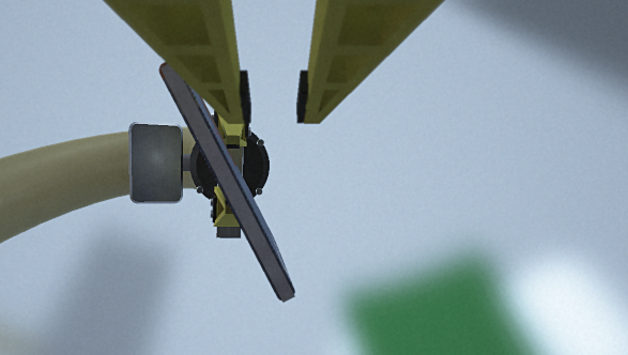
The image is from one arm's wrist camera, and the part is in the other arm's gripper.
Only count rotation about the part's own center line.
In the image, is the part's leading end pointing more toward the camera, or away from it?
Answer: toward

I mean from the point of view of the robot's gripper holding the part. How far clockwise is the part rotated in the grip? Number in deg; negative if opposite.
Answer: 29
